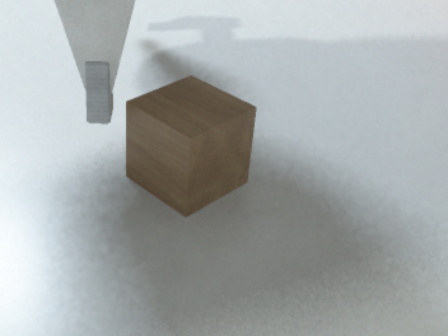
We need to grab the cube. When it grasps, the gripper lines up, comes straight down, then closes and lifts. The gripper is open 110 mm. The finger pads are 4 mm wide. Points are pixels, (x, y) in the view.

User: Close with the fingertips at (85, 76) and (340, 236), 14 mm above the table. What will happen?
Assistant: It's held firmly, and lifts cleanly.
